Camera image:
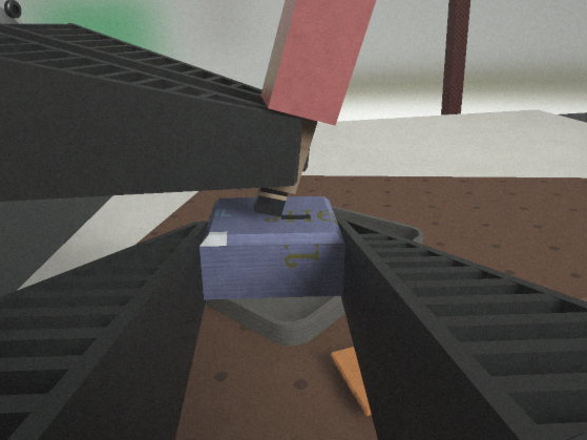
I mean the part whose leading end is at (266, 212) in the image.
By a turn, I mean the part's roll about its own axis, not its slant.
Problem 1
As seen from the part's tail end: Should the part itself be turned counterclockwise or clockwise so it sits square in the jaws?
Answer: Clockwise
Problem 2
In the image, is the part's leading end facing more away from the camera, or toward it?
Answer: Away
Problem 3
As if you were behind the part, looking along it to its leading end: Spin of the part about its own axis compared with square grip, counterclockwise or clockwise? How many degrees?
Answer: Counterclockwise, 24°
